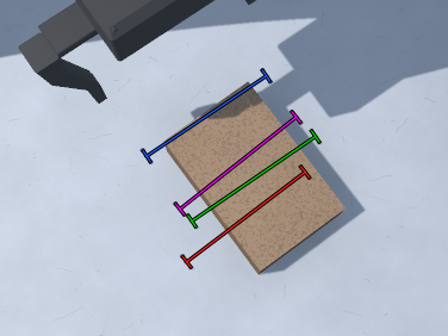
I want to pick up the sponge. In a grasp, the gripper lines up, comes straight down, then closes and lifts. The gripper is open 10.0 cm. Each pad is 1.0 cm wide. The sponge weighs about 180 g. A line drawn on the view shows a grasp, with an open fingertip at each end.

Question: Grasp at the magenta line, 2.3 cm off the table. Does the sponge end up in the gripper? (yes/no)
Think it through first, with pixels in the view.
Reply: Open fingertips: (179, 209) and (296, 117)
Way in: clear.
The fingers overlap it by 0.7 cm from their tips.
Width at the pads: 6.9 cm
Once gripped, the pads press on it head-on.
Weight: about 180 g
Center of mass: (253, 178), 1.4 cm horizontally from the middle of where it's gripped
The pads can hold that.
Answer: yes
